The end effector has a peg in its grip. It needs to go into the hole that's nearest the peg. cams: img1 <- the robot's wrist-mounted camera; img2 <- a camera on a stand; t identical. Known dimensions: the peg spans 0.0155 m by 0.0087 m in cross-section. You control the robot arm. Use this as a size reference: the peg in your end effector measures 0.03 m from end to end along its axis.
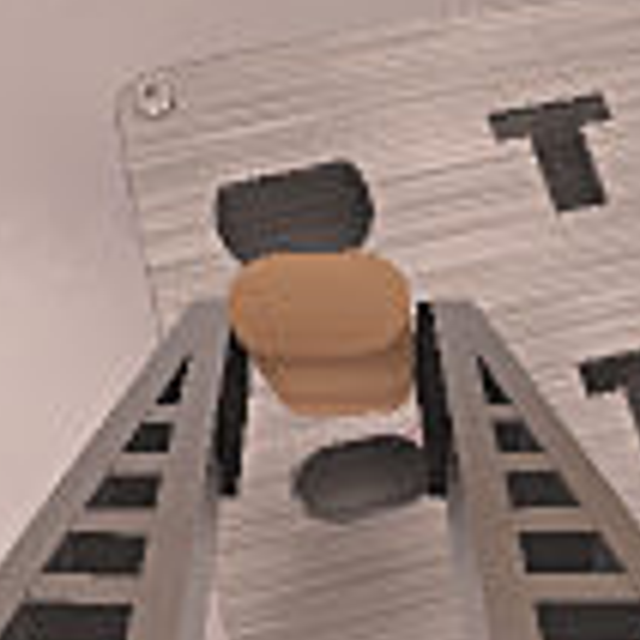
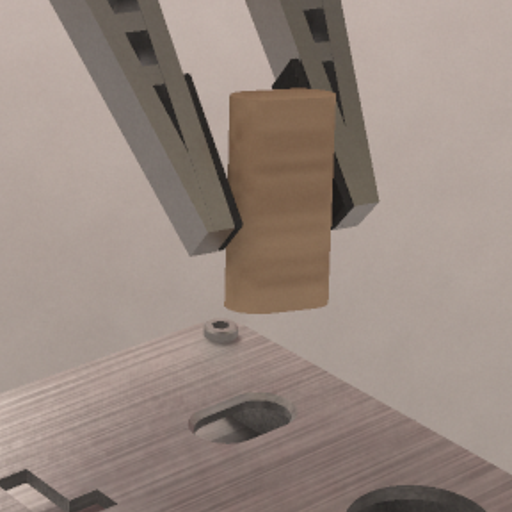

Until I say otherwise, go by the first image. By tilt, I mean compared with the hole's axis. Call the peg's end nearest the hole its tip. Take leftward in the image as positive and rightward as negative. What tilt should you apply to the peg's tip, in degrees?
4°
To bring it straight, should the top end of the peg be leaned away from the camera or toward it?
Lean it 10 degrees away from the camera.
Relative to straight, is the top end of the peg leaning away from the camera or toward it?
It leans 10 degrees toward the camera.
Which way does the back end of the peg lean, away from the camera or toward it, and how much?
Toward the camera, 10 degrees.
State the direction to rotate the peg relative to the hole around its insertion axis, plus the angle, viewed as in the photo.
counterclockwise, 14°
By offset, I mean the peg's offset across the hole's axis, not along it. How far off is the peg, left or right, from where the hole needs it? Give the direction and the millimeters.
2.5 mm left
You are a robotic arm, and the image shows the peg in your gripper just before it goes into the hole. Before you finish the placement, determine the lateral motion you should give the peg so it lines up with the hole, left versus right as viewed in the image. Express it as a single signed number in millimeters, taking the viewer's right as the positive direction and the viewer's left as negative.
+2.5 mm
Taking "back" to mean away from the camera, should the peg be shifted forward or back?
forward
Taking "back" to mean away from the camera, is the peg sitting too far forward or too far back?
too far back
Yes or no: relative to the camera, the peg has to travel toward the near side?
Yes
